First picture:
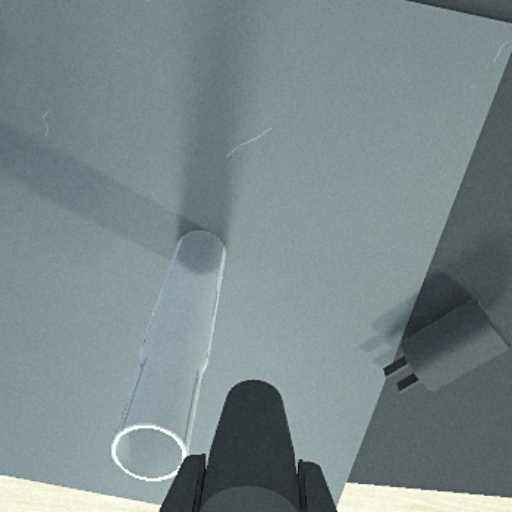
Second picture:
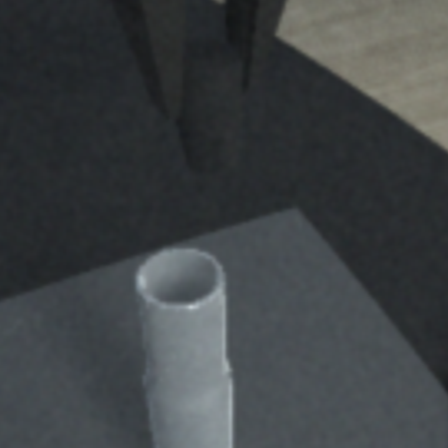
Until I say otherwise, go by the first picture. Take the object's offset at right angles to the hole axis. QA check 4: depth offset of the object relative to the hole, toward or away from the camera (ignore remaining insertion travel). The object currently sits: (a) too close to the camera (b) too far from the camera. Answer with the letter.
a

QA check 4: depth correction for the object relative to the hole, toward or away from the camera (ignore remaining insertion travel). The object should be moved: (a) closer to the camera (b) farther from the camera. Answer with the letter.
b

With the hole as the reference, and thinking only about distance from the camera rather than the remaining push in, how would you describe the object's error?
Closer to the camera than the target

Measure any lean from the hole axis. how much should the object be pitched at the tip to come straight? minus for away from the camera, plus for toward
+5.2°

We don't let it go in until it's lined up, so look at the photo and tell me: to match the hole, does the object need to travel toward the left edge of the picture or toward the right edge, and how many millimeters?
Toward the left edge, 27.1 mm
